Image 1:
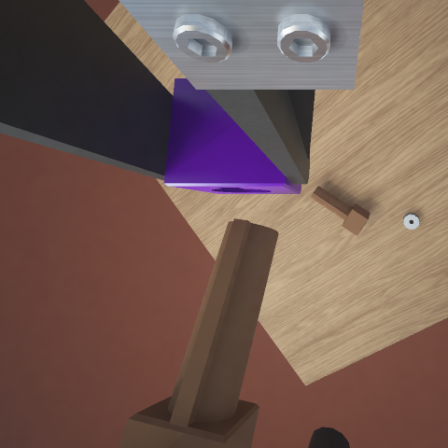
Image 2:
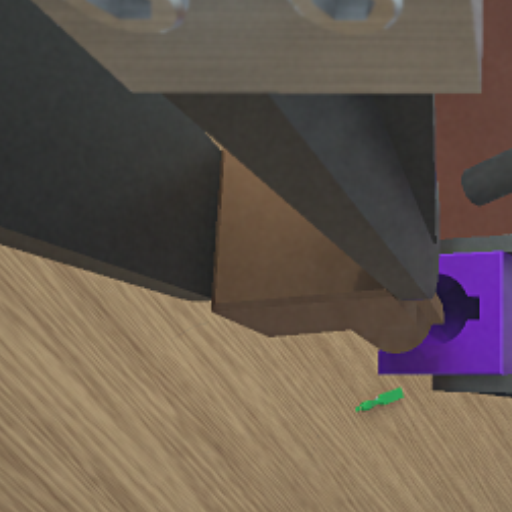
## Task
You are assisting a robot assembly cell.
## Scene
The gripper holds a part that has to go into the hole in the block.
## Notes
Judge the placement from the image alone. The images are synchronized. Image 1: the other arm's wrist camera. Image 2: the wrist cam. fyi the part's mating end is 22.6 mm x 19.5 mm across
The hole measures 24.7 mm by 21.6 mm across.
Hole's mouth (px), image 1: x=242, y=191
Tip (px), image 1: x=253, y=228
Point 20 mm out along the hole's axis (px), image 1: x=239, y=246
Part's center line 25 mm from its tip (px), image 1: x=233, y=299
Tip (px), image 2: x=397, y=318
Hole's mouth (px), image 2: x=435, y=308
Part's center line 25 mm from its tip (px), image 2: x=378, y=298
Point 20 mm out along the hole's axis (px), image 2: x=405, y=304
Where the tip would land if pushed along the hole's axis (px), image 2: x=418, y=320
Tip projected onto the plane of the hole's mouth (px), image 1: x=255, y=192

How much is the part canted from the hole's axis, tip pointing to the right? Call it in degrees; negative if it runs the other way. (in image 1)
13

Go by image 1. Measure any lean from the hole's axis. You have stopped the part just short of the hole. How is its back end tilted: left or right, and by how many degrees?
Left, 13°

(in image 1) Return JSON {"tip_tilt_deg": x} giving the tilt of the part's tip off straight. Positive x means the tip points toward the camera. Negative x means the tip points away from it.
{"tip_tilt_deg": -13}

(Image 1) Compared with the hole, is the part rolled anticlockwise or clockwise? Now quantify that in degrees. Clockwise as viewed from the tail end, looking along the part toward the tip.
6° anticlockwise

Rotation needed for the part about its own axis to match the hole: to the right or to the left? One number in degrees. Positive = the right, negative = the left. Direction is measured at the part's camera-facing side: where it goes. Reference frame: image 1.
6

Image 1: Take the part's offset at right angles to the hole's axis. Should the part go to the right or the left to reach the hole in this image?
The left

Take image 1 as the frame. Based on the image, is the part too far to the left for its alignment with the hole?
No

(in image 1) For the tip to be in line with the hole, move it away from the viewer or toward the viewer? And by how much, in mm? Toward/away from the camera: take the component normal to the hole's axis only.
4 mm toward

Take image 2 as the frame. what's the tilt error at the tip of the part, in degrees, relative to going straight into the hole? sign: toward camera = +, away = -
-15°

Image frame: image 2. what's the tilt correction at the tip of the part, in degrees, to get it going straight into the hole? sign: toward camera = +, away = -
+15°
